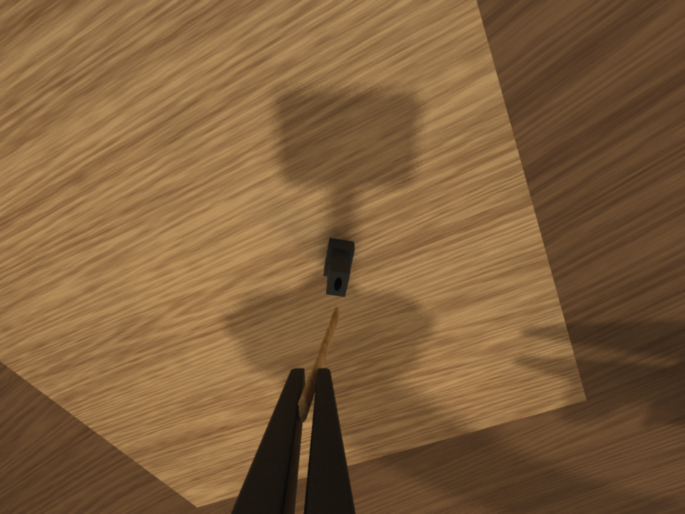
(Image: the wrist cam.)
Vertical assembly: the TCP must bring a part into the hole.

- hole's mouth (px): (337, 284)

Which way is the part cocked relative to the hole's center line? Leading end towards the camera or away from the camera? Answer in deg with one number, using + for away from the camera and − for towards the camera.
21

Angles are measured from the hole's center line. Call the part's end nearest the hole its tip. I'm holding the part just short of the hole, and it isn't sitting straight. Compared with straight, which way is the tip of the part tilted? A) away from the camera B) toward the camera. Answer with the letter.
A
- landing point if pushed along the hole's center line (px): (337, 284)
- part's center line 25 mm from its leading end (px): (328, 335)

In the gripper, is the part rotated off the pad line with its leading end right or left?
right
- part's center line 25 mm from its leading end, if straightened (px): (334, 355)
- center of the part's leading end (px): (336, 314)

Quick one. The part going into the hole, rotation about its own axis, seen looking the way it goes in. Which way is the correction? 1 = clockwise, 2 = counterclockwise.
1

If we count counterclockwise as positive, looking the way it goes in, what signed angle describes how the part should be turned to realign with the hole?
-10°

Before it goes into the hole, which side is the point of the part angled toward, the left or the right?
It's angled toward the right.

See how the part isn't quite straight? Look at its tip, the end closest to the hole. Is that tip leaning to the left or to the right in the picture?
Right
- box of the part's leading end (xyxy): [333, 306, 339, 321]
